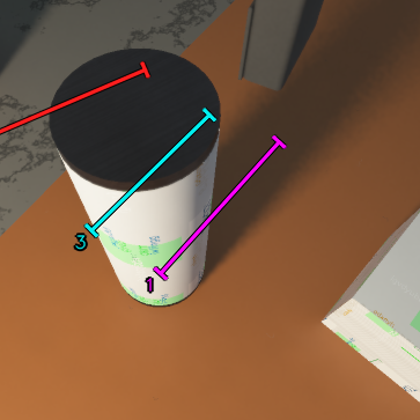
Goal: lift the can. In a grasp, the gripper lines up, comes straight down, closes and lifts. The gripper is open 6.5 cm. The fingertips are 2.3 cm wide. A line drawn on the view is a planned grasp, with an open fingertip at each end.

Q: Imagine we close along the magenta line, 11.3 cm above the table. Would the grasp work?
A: No
